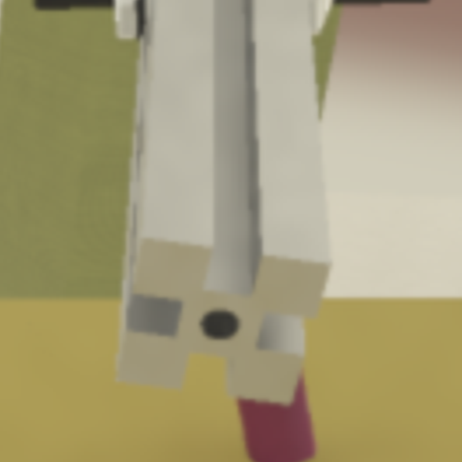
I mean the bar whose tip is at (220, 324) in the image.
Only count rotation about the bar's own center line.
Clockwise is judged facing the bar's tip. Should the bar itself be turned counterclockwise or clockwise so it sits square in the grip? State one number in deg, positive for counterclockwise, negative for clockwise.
11
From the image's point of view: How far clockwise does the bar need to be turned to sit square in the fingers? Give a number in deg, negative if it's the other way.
-11
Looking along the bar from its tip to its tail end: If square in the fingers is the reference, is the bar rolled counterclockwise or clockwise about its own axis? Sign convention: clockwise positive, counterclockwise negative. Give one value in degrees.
11
